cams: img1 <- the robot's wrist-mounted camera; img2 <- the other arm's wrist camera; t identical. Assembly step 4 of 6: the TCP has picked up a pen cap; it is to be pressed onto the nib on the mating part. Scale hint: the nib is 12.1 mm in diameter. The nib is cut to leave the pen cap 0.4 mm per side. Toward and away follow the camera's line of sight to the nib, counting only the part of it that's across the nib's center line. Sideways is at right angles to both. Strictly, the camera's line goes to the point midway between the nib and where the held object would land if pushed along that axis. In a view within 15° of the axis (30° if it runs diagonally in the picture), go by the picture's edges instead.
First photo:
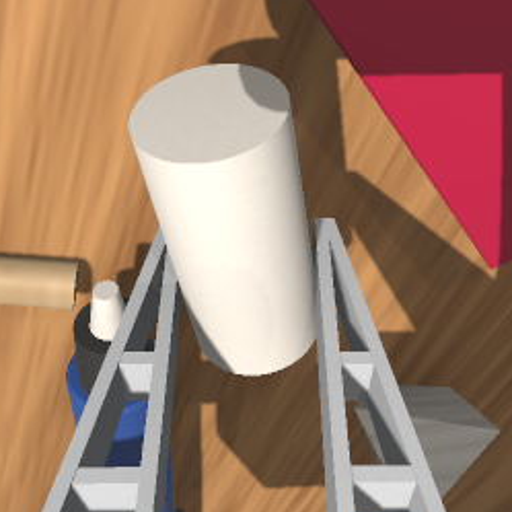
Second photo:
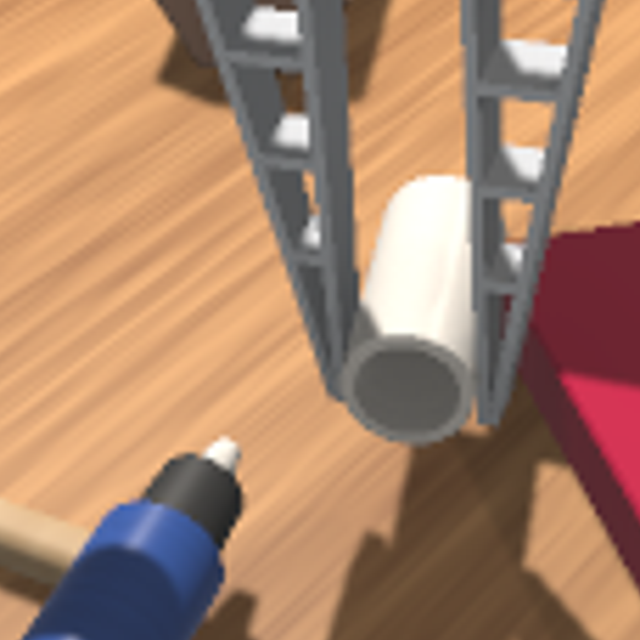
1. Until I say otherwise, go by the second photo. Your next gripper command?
Tilt the pen cap's back end 9 degrees right and 5 degrees toward the camera, pivoting on its leading end. Move the pen cap 15 mm left and 18 mm away from the camera. Then push it straight on.
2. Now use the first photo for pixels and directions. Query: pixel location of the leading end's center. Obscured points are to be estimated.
(258, 323)
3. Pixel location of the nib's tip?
(105, 290)
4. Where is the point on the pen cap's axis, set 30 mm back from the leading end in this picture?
(218, 149)
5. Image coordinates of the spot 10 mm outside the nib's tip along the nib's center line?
(99, 242)
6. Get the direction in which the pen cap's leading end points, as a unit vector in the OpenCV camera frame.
[0.12, 0.73, 0.68]
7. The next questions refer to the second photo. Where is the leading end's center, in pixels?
(407, 391)
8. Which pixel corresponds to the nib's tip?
(227, 450)
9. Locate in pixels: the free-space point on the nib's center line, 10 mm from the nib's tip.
(257, 402)
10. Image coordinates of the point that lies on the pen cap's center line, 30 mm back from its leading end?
(439, 251)
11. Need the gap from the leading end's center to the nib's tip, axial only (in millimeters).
6 mm
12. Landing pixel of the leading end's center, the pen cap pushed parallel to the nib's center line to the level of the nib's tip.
(391, 419)
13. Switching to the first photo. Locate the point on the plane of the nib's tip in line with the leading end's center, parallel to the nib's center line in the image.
(256, 348)
